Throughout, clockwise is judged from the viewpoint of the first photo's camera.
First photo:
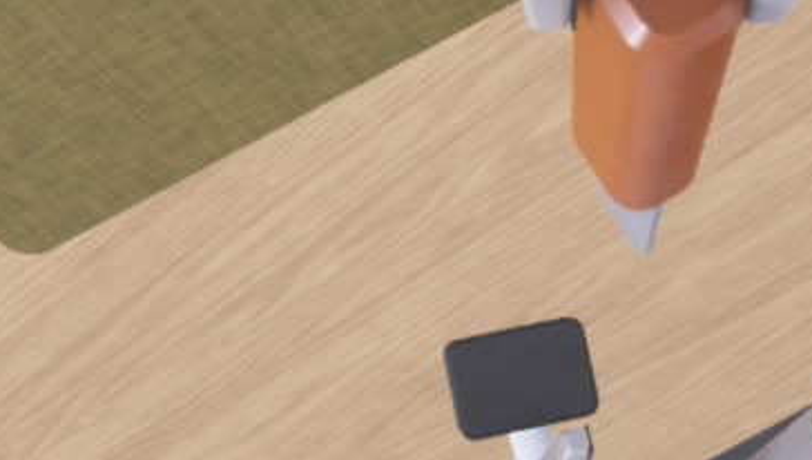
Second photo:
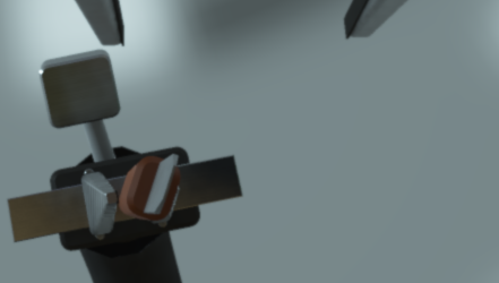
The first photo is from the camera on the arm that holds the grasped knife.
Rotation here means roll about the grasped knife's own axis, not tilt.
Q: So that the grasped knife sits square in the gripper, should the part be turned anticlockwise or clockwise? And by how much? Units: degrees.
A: 30° clockwise
